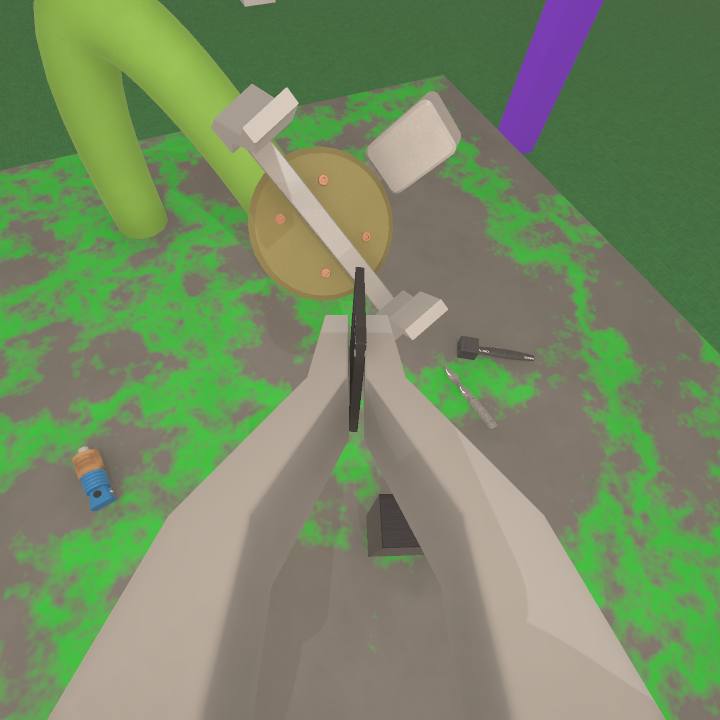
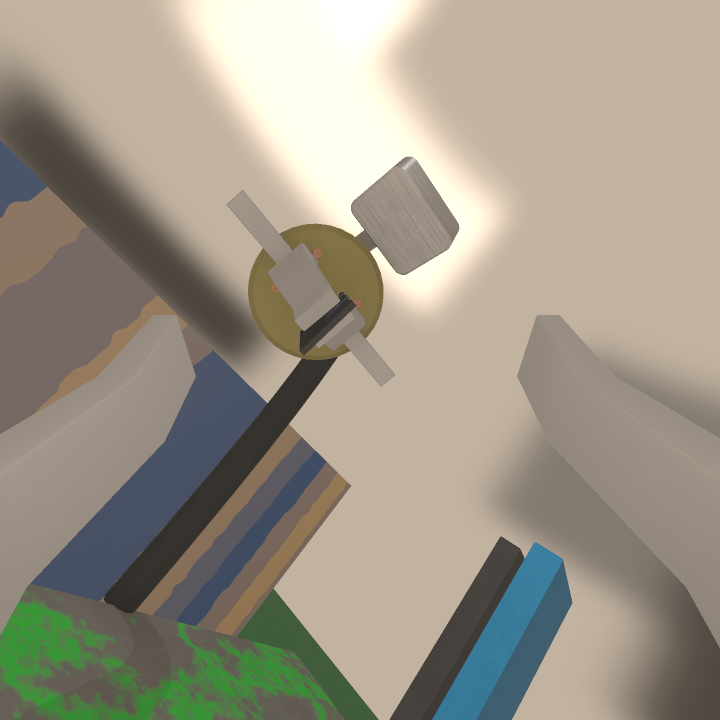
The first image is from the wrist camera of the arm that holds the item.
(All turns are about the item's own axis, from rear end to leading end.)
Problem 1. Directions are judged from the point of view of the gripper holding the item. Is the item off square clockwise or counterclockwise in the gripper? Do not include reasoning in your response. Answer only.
clockwise
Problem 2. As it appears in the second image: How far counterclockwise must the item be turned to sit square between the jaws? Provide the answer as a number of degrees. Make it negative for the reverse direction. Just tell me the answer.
-4
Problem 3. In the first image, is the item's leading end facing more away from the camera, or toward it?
away
